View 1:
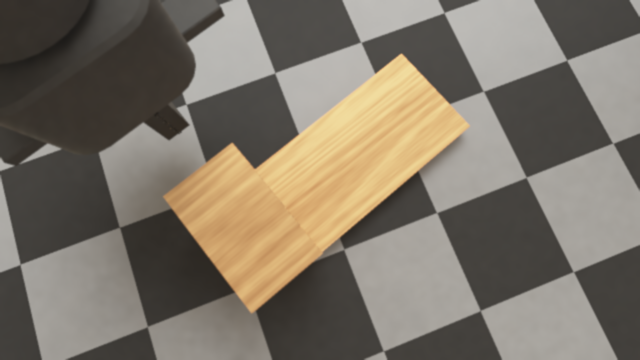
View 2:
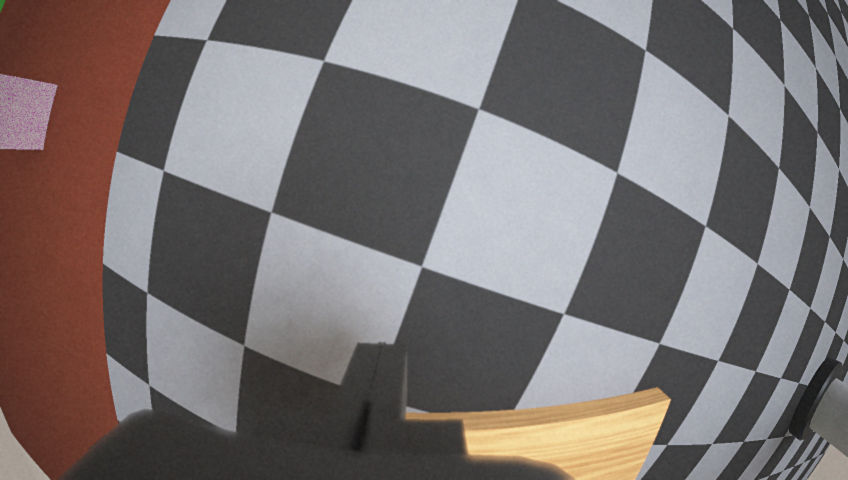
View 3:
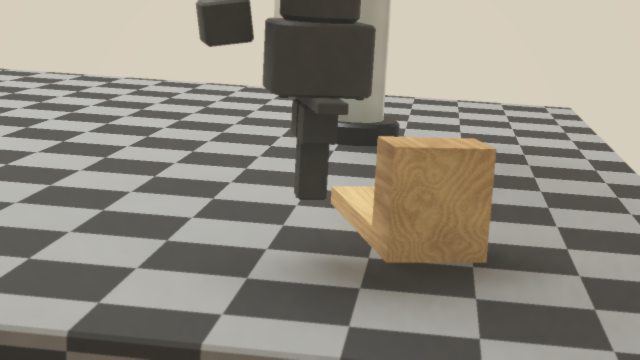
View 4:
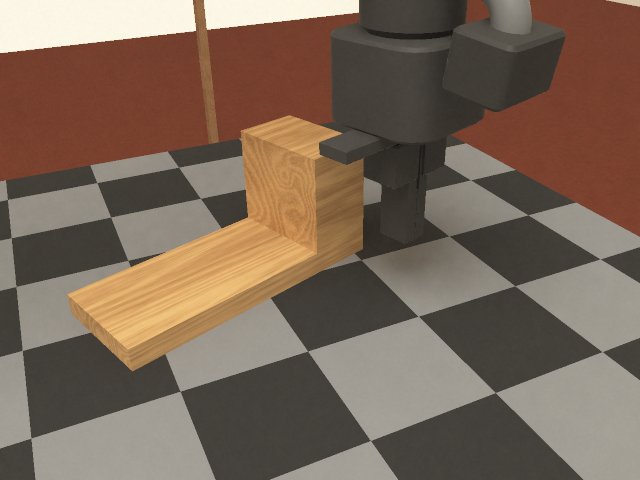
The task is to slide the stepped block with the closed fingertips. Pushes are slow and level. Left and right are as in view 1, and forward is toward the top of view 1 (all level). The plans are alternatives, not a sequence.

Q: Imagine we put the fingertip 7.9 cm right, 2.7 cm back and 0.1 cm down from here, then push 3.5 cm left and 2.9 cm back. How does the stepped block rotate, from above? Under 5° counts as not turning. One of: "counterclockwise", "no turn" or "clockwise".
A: no turn

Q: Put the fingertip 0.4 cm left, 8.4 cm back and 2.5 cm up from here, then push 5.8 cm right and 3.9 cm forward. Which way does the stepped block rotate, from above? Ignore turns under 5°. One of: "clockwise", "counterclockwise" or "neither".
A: neither

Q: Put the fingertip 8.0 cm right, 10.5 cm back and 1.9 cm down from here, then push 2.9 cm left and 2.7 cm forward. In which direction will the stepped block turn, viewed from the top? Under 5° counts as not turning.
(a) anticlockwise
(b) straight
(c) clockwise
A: c

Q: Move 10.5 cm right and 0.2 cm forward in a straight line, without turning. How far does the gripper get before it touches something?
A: All the way

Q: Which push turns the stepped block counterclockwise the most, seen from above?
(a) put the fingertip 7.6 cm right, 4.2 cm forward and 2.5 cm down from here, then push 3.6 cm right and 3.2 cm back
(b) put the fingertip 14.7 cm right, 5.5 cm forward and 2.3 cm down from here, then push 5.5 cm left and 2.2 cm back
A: (b)

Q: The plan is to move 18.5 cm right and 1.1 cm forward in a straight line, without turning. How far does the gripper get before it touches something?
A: All the way

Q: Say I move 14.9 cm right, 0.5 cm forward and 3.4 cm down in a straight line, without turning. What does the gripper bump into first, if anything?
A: The stepped block

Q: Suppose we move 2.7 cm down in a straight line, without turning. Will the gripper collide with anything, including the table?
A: No.
